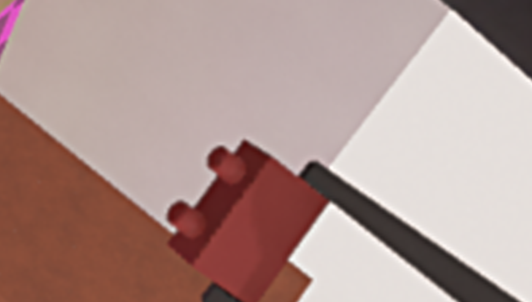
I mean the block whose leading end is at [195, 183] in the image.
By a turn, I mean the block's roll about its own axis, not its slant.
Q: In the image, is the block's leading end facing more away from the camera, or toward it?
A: toward
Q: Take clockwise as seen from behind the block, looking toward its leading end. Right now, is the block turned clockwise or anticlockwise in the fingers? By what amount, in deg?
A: clockwise, 4°
